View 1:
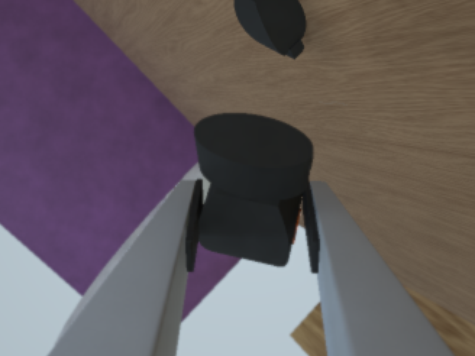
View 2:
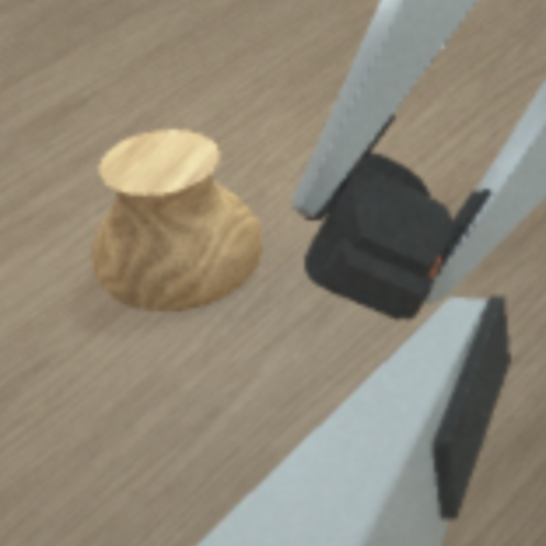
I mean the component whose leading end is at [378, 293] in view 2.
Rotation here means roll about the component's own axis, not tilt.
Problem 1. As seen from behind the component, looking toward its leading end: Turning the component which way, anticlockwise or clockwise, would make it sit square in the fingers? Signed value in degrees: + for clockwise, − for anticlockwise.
-13

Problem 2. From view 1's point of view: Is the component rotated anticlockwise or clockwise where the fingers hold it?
clockwise
